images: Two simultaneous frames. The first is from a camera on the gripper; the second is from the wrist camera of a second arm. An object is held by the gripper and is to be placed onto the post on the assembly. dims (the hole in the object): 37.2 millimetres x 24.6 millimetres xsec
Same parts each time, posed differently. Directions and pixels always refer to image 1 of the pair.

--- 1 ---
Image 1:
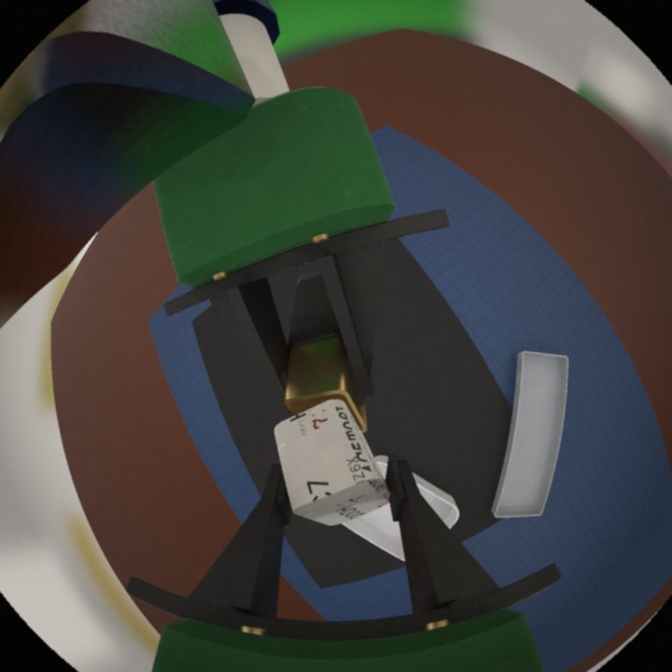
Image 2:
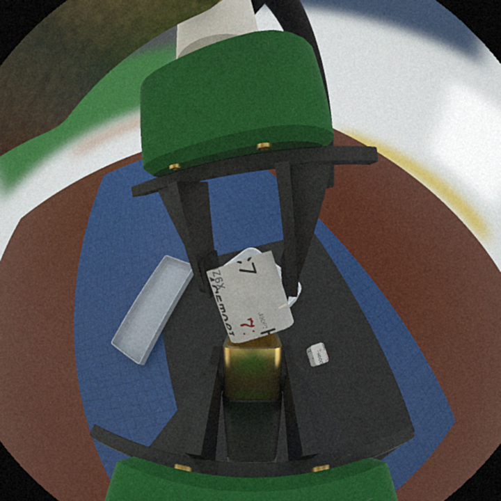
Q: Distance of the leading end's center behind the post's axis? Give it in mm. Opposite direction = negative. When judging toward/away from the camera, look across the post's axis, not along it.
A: 6
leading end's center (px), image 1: (324, 436)
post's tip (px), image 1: (329, 418)
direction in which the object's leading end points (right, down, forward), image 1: [-0.31, -0.57, 0.76]

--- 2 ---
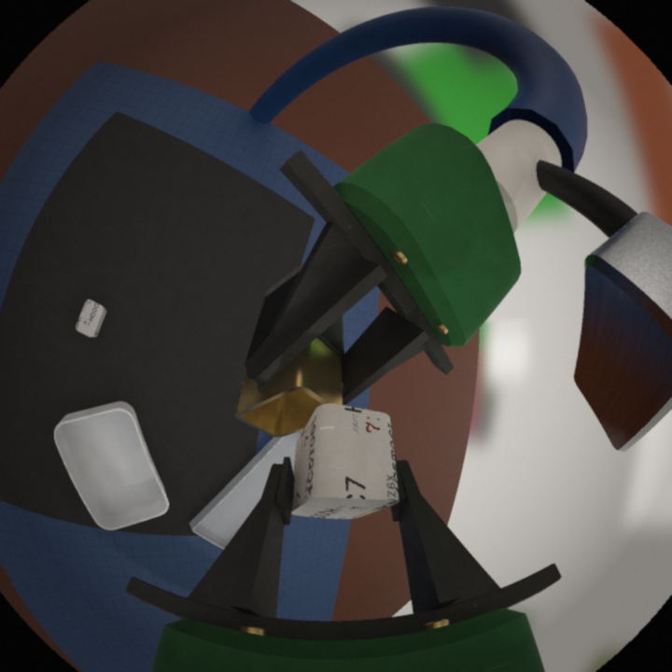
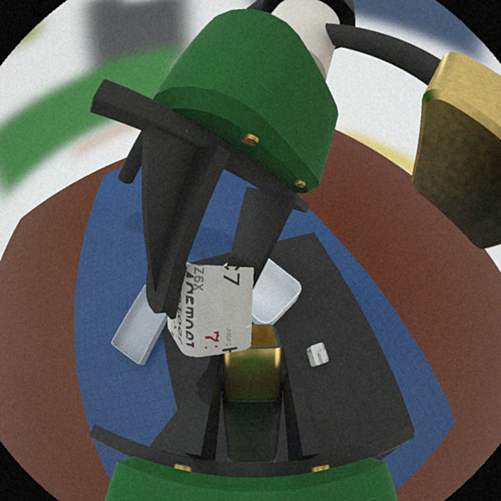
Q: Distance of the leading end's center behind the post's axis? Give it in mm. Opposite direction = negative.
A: 10
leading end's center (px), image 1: (338, 433)
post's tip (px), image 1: (286, 416)
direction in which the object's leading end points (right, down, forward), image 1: [0.00, -0.68, 0.73]

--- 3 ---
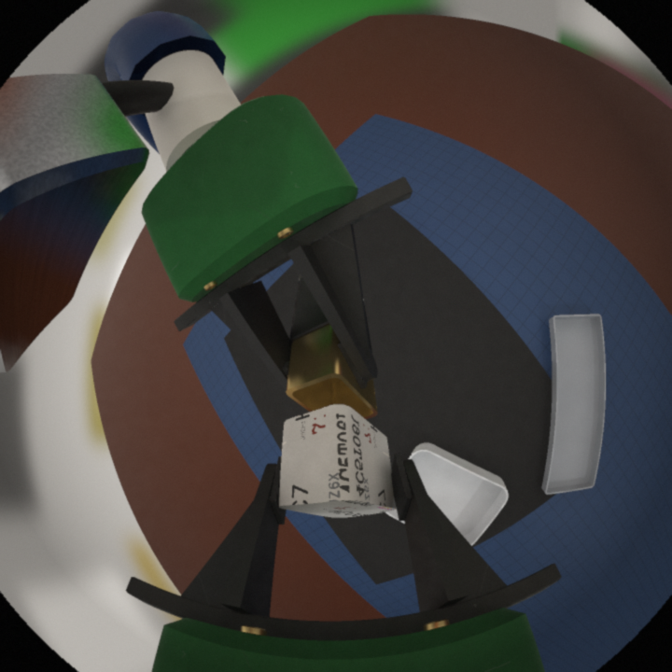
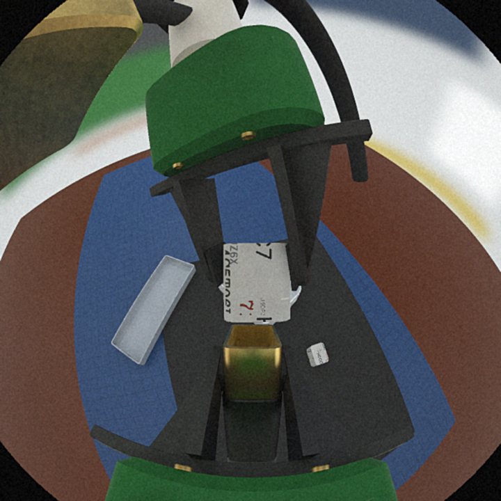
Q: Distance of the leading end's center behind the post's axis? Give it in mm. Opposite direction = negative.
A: 6
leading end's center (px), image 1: (339, 432)
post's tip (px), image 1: (335, 404)
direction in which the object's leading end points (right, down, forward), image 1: [-0.04, -0.71, 0.71]
